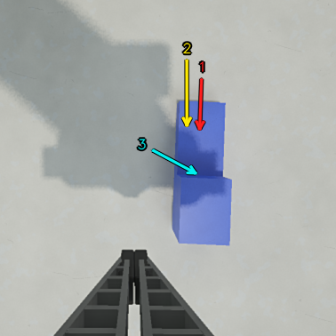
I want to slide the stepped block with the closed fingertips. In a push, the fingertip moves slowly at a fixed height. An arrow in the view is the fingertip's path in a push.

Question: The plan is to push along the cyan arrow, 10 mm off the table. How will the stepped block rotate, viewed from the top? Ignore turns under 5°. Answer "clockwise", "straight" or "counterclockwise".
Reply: clockwise
